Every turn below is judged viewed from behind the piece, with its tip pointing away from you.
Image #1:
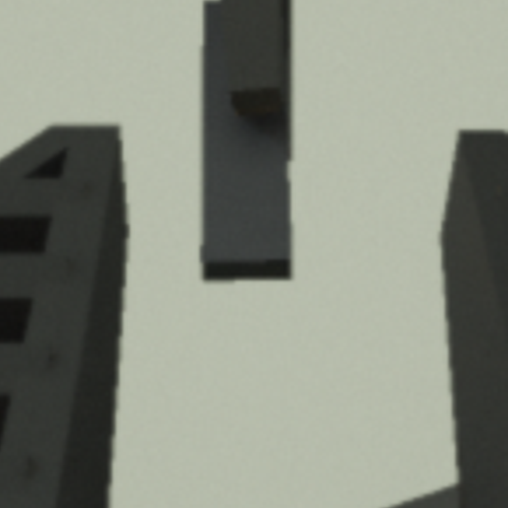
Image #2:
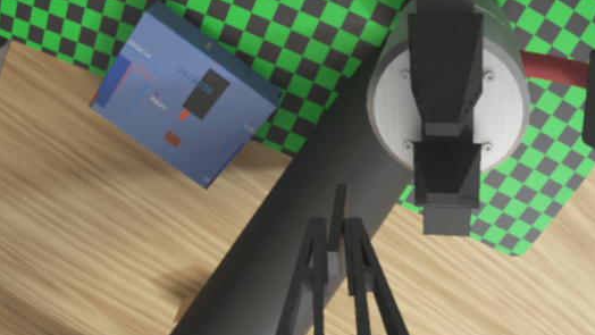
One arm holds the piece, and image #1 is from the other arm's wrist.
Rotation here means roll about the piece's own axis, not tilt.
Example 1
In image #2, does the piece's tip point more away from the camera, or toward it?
Away
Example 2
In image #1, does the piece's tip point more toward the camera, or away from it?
Toward
